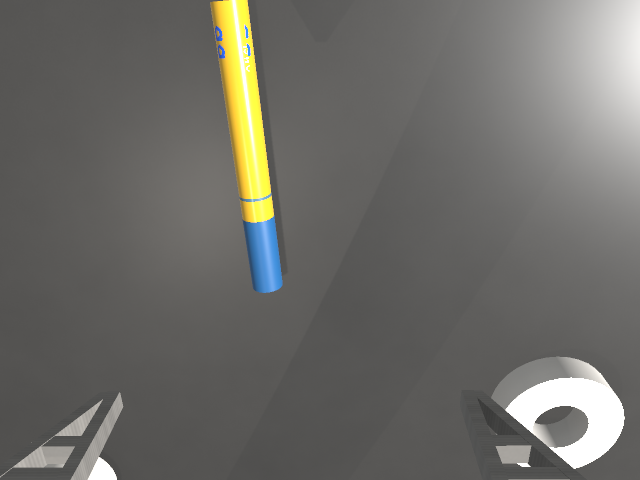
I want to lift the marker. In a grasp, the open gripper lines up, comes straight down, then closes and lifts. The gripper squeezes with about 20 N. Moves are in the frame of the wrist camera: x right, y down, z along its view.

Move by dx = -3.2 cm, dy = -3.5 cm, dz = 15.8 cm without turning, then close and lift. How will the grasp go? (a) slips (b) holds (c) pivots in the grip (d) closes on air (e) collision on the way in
b
